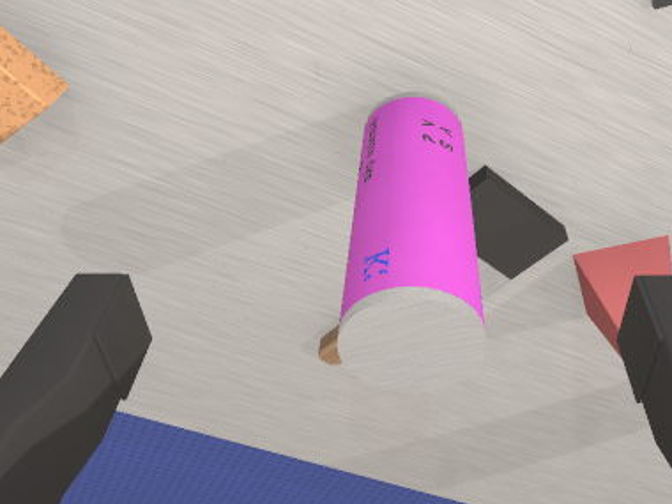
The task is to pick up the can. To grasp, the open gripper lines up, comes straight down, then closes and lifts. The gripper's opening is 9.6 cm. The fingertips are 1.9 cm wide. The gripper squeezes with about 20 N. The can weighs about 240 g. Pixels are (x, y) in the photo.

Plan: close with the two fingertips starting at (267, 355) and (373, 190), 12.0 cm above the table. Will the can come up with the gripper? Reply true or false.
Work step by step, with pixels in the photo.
Way in: clear.
Between the pads: nothing. They close 0.3 cm to the side of it.
Answer: false
